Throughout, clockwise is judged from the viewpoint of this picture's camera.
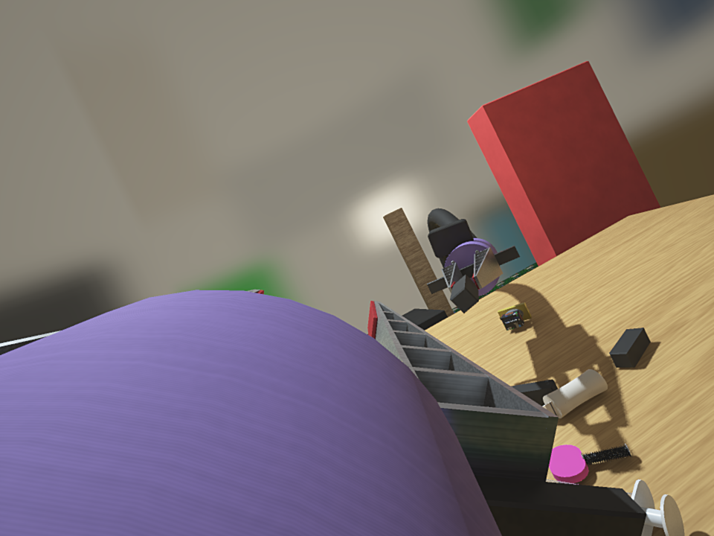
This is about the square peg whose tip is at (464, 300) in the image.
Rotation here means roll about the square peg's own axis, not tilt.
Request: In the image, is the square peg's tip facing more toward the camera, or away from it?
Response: Toward
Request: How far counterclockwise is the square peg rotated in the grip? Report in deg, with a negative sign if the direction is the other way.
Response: 18
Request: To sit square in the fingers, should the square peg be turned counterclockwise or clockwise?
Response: Clockwise
